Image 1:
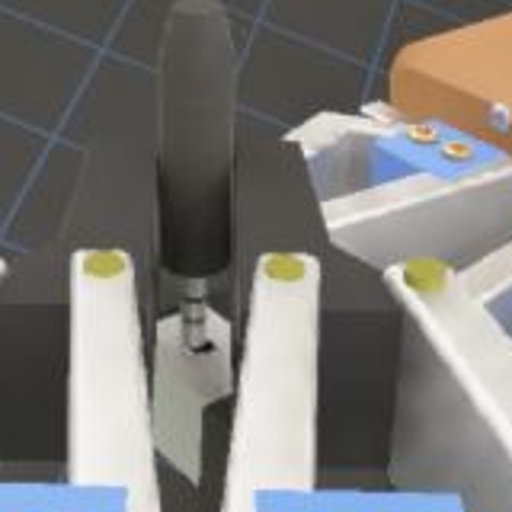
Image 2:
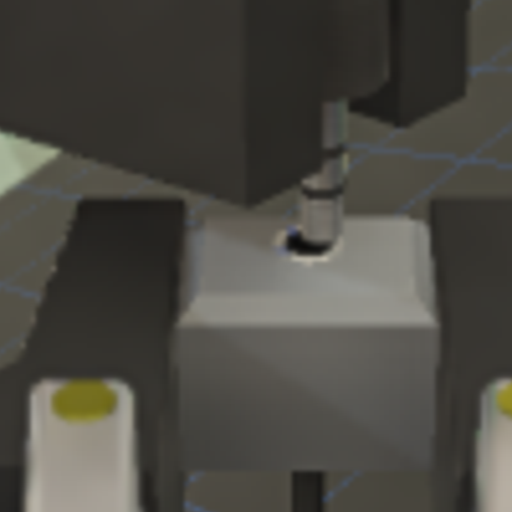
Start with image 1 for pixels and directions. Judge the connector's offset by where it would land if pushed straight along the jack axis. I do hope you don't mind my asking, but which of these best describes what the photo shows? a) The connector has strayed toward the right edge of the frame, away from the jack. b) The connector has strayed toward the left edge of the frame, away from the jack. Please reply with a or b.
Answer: b
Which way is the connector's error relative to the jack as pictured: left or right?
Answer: Left
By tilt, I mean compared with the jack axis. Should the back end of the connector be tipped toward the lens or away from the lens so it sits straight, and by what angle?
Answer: Away from the lens, 3.1°
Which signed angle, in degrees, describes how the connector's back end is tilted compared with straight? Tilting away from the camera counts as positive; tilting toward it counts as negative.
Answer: -3.1°
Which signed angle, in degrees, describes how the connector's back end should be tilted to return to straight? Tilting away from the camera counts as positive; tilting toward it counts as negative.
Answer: +3.1°
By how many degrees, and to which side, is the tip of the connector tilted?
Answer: 3.5° to the right
